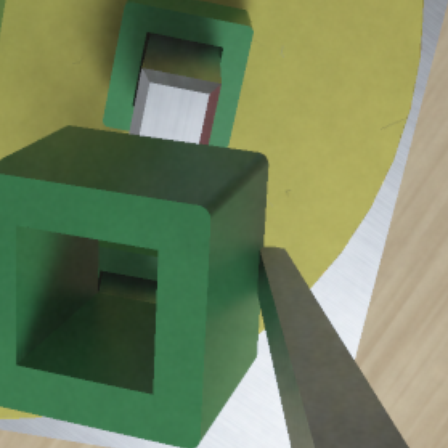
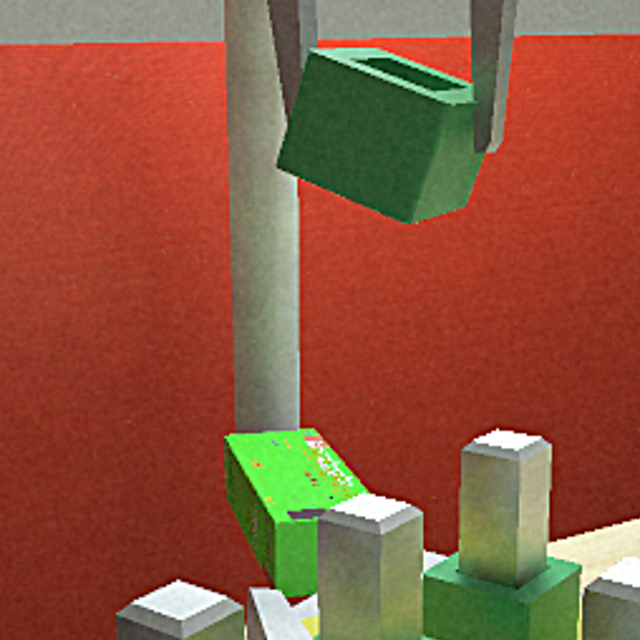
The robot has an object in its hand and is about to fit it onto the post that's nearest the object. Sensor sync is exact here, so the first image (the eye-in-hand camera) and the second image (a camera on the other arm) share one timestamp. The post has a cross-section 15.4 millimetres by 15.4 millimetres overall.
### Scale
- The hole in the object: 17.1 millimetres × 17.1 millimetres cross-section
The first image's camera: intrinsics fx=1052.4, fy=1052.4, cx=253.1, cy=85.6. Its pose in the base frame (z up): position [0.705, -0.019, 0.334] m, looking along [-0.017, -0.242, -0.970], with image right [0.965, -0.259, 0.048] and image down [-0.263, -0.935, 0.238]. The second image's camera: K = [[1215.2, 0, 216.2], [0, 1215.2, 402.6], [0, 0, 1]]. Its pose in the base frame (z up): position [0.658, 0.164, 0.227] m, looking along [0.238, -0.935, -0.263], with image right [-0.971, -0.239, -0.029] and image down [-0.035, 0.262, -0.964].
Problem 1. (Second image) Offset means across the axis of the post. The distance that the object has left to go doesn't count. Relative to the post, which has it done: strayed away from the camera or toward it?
toward
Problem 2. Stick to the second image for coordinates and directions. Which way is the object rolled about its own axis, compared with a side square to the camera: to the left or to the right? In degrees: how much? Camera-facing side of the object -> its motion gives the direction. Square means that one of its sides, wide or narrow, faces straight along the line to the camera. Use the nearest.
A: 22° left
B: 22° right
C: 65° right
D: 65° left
A
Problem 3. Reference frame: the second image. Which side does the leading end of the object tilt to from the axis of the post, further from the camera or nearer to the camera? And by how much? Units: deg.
Further, 9°
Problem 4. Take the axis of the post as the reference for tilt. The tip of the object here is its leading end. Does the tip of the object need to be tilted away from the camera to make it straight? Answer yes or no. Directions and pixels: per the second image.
no
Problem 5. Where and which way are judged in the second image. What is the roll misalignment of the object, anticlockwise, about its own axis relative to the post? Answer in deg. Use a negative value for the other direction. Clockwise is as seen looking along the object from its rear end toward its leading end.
9
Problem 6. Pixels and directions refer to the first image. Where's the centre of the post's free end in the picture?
(173, 116)
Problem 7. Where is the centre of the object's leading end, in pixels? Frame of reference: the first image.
(158, 243)
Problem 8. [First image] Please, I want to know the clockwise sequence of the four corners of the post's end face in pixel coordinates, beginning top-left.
(149, 82), (209, 94), (197, 150), (138, 139)
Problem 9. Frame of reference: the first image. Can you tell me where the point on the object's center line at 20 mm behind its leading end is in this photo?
(91, 303)
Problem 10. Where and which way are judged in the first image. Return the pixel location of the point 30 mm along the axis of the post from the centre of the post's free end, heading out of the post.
(169, 166)
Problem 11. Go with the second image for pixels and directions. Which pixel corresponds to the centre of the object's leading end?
(372, 187)
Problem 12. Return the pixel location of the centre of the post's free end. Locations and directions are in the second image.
(370, 506)
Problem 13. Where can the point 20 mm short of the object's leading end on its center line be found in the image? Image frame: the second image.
(406, 83)
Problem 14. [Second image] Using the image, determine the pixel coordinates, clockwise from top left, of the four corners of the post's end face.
(331, 508), (363, 493), (410, 504), (378, 520)
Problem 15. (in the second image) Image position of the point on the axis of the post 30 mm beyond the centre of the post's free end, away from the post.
(371, 362)
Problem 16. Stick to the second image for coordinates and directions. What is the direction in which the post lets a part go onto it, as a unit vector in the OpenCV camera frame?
[0.03, 0.96, 0.26]
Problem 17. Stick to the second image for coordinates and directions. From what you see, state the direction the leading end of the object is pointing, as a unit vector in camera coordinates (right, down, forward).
[-0.26, 0.86, 0.43]
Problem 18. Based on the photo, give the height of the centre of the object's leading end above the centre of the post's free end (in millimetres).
63.9 mm
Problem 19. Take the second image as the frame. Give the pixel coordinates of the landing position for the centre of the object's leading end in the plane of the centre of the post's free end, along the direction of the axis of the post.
(371, 507)
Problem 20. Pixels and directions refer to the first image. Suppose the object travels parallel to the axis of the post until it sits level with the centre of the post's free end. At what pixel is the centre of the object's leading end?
(172, 114)
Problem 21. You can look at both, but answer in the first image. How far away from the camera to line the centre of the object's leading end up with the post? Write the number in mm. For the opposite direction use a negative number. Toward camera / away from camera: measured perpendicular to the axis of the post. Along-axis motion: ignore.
0.5
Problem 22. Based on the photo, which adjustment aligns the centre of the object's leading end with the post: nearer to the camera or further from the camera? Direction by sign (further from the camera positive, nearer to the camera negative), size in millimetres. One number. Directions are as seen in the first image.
0.5
